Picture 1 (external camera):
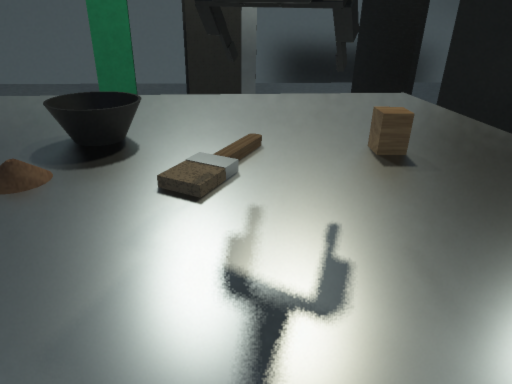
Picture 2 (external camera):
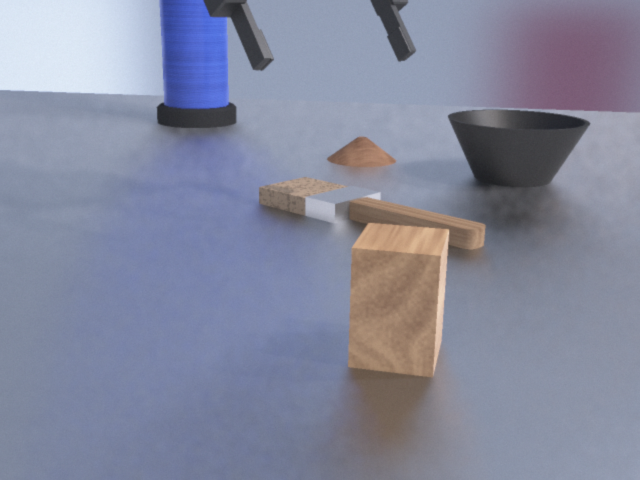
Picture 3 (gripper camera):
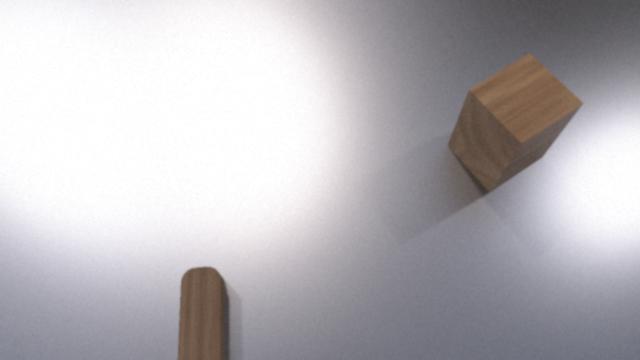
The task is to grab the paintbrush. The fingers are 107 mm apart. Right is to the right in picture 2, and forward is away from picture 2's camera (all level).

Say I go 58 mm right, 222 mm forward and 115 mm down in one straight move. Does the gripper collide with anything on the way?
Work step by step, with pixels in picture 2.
Path of the gripper's tip: [342, 60] to [399, 178]
Height above the table: 106 mm to -9 mm
After 231 mm, a finger hits the table at [346, 182].
Answer: Yes.
